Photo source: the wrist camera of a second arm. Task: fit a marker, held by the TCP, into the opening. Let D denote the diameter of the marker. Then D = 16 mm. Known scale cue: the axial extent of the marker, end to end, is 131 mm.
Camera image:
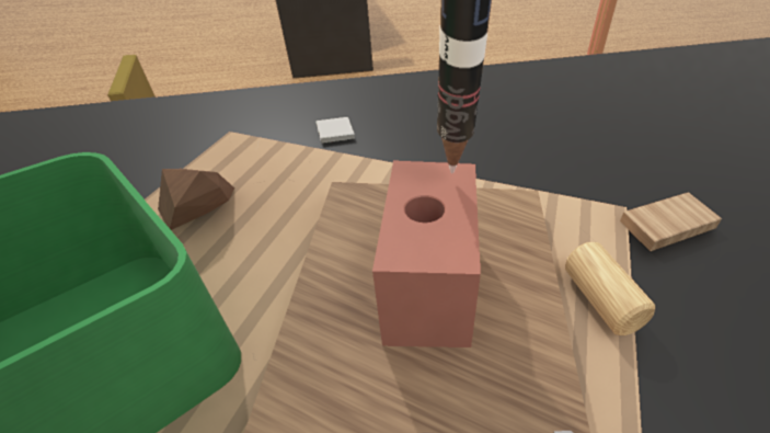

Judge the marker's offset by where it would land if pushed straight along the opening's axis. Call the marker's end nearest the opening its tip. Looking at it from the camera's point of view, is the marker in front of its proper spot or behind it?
behind

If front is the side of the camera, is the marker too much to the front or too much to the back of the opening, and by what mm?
Too much to the back, 21.4 mm.

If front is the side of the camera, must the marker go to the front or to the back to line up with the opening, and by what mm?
To the front, 21.4 mm.

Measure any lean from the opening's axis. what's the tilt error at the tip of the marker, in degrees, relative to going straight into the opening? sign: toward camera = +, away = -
-15°

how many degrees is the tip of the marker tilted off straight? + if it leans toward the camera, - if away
-15°

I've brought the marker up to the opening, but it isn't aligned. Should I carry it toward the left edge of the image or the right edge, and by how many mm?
The left edge, 12.2 mm

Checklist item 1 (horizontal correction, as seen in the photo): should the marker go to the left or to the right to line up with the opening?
Left

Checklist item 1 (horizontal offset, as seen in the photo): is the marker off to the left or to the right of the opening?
Right
